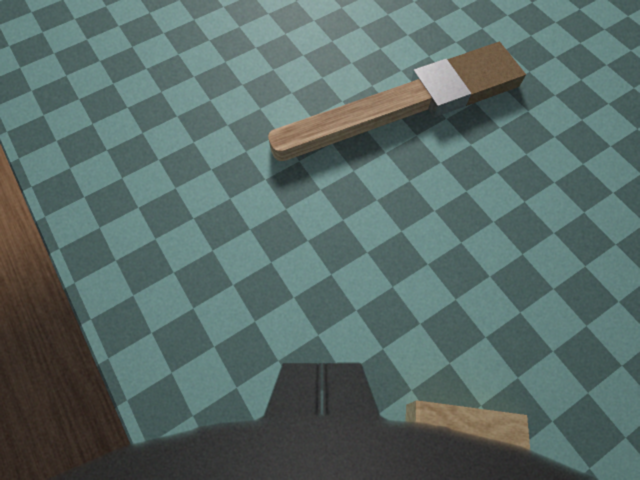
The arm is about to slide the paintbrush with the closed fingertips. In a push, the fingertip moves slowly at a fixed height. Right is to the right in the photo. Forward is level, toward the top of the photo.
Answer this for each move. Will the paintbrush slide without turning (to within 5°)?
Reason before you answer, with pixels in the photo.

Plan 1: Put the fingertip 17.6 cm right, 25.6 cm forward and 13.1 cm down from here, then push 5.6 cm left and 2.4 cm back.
Center of mass: (413, 97)
Path: (560, 44) to (489, 69)
Looking along the push, its line passes 0.1 cm left of the center of mass.
That leaves almost no lever to turn it.
Answer: Yes.
